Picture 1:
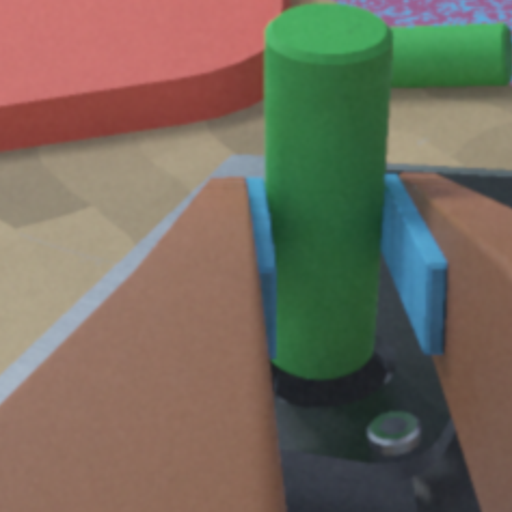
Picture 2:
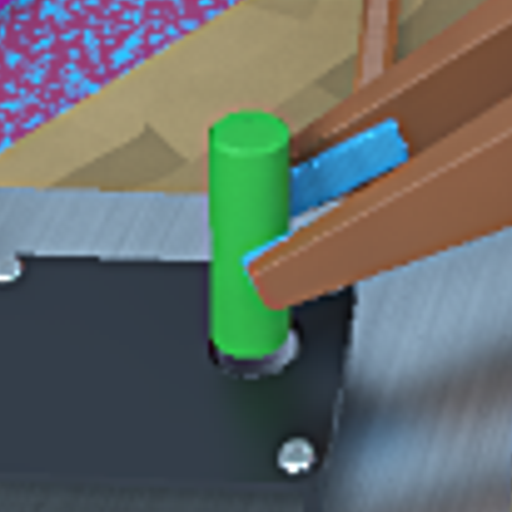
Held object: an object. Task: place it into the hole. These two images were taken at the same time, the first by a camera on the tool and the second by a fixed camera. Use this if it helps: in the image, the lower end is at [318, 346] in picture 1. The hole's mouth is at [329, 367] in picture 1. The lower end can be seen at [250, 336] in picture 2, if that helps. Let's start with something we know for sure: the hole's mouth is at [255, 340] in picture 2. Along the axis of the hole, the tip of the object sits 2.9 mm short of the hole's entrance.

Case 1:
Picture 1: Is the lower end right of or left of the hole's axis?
left

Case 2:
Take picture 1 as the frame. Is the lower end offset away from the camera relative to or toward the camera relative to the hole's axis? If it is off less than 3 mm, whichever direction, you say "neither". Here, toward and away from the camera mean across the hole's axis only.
neither

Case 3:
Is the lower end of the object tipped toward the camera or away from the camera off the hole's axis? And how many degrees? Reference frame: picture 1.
away, 8°

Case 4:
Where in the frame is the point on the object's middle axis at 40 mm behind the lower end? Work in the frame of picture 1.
[327, 95]

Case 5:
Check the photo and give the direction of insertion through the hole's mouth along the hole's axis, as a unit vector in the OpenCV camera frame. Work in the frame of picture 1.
[0.19, 0.89, 0.41]

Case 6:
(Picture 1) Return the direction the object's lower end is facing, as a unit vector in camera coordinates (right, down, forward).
[0.03, 0.84, 0.54]

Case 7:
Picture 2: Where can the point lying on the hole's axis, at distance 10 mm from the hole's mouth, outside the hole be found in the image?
[251, 308]

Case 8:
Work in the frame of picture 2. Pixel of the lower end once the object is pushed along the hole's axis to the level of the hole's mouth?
[252, 346]

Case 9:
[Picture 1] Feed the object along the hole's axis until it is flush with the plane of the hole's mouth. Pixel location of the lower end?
[321, 364]

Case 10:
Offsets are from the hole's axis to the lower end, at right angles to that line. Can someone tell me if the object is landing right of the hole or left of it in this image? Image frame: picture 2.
It's landing left of it.

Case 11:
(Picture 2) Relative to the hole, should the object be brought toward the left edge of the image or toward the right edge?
It should be brought toward the right edge.

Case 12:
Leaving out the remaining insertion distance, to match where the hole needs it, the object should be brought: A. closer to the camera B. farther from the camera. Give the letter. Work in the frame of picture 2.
B

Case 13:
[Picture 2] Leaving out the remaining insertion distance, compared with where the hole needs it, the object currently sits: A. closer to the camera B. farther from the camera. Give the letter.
A
